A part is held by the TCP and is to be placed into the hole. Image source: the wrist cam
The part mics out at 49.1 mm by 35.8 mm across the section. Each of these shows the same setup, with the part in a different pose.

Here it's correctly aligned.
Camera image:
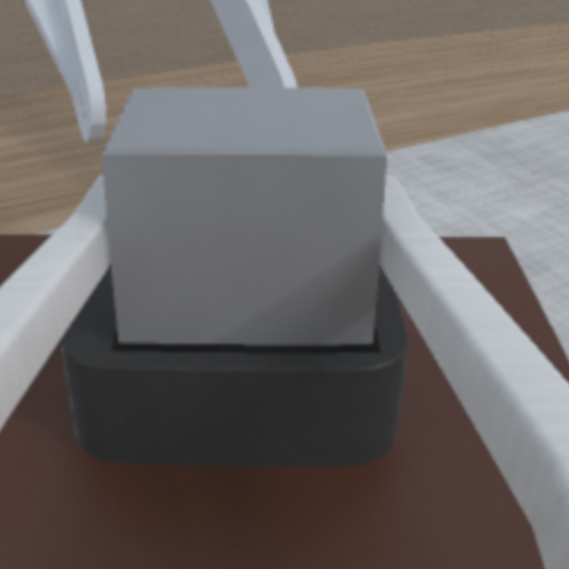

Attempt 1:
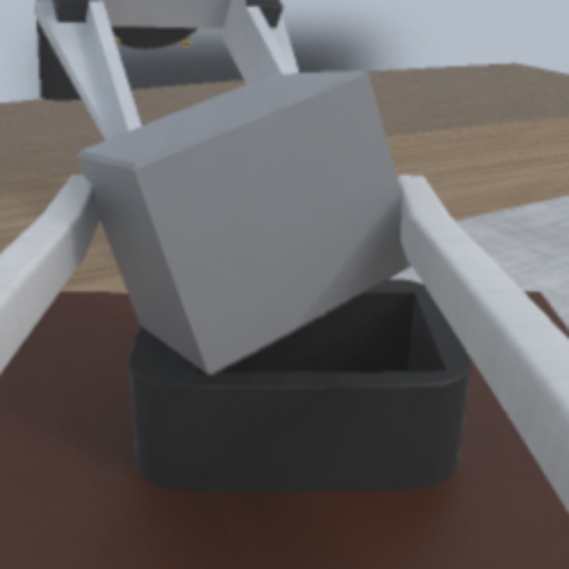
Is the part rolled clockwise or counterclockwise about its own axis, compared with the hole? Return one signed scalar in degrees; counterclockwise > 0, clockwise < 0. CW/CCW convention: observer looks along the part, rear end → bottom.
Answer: 30

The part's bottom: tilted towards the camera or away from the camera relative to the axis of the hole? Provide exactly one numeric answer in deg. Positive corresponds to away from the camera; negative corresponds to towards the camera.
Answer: 0

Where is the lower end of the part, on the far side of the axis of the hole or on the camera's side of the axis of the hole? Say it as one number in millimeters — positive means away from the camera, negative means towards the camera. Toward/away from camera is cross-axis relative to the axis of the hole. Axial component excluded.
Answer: -3.7
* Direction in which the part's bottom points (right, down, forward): [0.30, 0.92, 0.26]

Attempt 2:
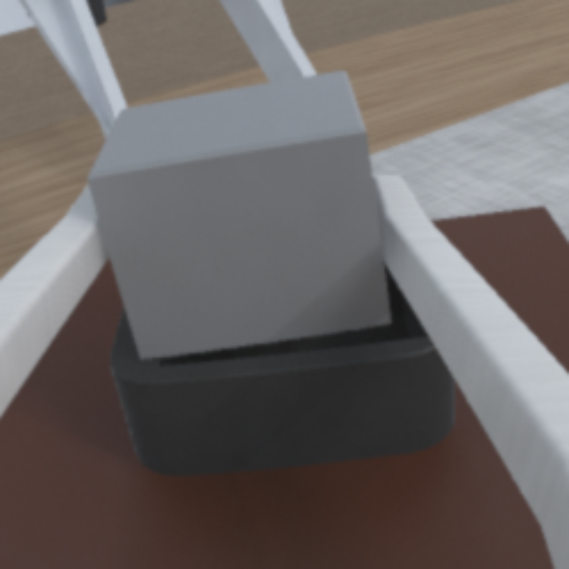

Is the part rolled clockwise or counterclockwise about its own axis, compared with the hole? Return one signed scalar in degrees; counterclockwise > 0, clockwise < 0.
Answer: 0

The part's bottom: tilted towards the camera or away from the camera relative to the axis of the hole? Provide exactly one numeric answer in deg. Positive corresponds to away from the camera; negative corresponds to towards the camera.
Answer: 0
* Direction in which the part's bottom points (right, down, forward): [0.18, 0.89, 0.41]

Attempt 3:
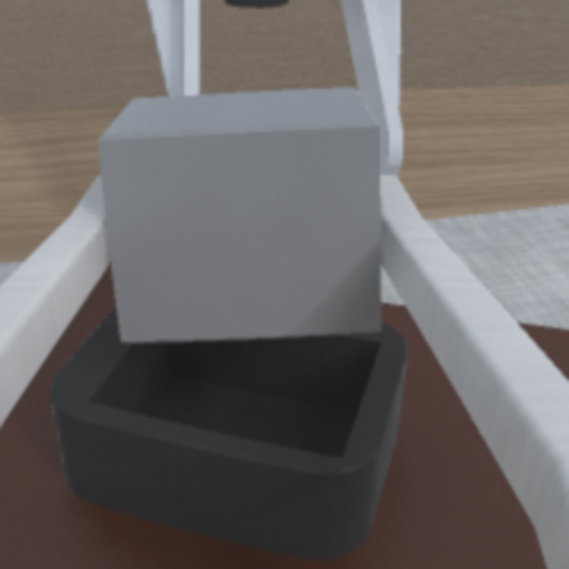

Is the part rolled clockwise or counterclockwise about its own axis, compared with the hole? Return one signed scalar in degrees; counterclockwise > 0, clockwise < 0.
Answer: 17

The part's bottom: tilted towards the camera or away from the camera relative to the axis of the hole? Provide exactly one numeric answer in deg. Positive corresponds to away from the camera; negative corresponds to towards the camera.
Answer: -8

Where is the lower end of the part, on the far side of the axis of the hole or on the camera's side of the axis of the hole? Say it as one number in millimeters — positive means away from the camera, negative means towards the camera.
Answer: 6.5
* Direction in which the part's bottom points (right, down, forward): [0.06, 0.95, 0.29]

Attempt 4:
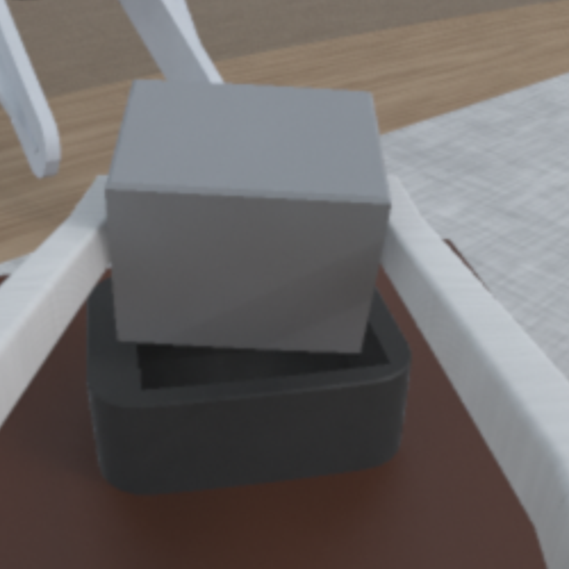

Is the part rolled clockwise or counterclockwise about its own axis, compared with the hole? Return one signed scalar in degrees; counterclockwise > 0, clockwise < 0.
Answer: -10

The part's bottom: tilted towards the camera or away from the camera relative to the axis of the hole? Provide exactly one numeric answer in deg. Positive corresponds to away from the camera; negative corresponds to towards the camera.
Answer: 14

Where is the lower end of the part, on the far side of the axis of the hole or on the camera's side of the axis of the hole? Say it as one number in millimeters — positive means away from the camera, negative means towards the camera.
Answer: -0.1
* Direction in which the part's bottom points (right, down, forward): [-0.05, 0.78, 0.63]

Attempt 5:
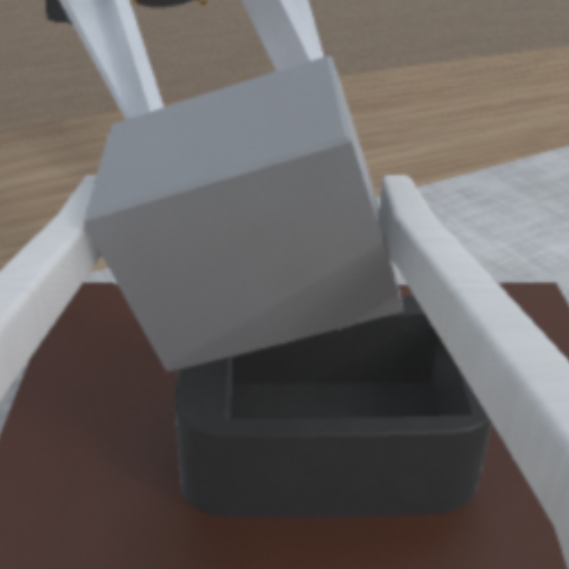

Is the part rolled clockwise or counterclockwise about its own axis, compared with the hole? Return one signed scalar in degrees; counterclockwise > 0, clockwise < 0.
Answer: 0

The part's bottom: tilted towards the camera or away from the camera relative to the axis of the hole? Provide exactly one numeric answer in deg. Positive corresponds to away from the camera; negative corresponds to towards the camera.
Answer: 9
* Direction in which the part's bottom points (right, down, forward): [0.33, 0.79, 0.51]

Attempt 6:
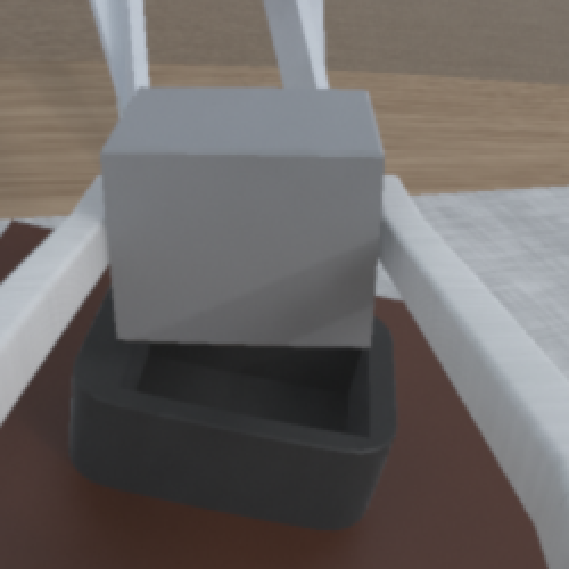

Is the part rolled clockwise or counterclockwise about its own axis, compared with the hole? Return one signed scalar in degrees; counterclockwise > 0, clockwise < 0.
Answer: 3

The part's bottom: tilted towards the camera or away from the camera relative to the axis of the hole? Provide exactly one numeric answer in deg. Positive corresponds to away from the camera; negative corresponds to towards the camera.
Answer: -1
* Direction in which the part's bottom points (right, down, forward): [0.00, 0.91, 0.42]

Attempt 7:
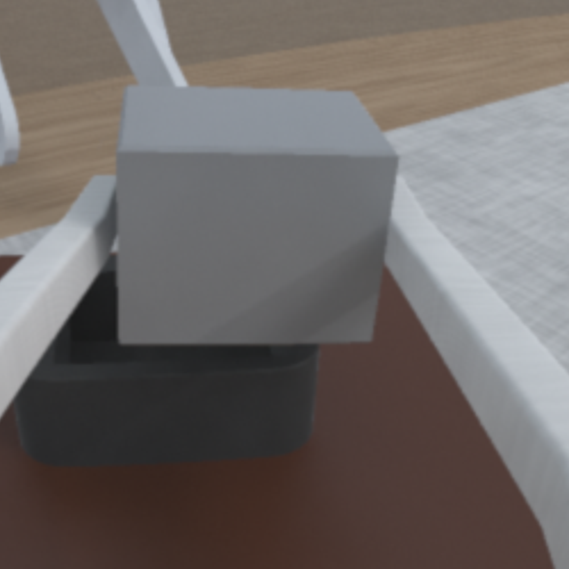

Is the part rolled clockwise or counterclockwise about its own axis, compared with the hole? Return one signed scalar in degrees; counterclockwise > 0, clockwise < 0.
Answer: -1

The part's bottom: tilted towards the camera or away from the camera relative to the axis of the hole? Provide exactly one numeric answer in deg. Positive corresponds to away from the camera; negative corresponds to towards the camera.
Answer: 0

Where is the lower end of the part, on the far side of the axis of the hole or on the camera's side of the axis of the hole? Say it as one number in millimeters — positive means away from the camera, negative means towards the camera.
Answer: -13.8
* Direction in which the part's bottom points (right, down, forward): [-0.06, 0.91, 0.41]
